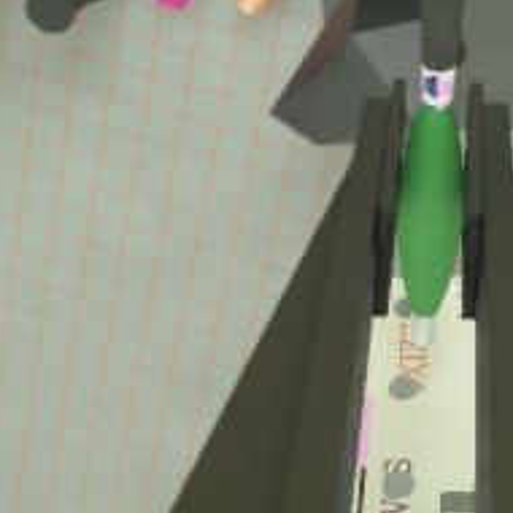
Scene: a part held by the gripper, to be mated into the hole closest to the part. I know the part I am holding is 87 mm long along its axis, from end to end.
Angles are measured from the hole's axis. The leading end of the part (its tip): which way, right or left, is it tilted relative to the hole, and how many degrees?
Left, 4°

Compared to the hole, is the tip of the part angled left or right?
Left.

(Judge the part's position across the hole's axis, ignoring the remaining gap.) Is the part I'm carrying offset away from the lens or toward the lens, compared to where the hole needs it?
It's offset toward the lens.

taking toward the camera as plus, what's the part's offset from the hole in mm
+2.5 mm

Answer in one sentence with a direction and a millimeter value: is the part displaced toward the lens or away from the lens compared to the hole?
It is displaced 2.5 mm toward the lens.

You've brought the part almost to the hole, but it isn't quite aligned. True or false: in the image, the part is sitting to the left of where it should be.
False
